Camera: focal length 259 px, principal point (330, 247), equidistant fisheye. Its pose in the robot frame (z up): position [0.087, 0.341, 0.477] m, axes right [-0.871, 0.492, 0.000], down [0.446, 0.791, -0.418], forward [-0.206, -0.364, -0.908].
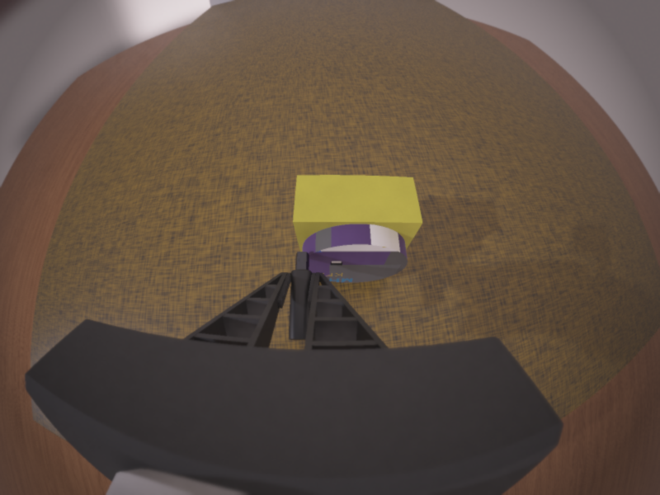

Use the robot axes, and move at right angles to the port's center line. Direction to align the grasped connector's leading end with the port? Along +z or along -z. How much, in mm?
16 mm -z
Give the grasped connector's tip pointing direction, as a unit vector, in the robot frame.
[-0.49, -0.87, 0.00]
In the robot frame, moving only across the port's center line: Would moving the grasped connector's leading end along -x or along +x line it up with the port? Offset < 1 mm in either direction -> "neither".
-x
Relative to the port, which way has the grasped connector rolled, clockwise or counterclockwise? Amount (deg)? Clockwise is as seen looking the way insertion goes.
Unclear from this view: probably between 22° clockwise and 15° counterclockwise. I'd look again from closer, or from another side.
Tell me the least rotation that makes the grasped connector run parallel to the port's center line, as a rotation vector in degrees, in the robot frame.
[0, 0, 0]
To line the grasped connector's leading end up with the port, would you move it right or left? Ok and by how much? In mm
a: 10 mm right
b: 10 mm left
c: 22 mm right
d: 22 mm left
c
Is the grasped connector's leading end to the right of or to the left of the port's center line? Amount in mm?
22 mm left
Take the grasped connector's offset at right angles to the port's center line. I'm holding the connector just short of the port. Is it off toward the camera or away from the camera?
It's off toward the camera.
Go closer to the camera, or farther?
Farther.
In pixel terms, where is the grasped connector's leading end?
(302, 253)
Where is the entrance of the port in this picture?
(336, 263)
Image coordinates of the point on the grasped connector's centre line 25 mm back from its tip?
(301, 293)
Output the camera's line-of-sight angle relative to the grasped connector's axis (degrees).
67
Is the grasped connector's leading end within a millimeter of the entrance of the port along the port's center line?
yes
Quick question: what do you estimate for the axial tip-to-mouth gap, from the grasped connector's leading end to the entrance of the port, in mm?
0
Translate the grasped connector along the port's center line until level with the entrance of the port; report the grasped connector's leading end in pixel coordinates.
(302, 253)
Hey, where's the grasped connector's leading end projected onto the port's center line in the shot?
(336, 263)
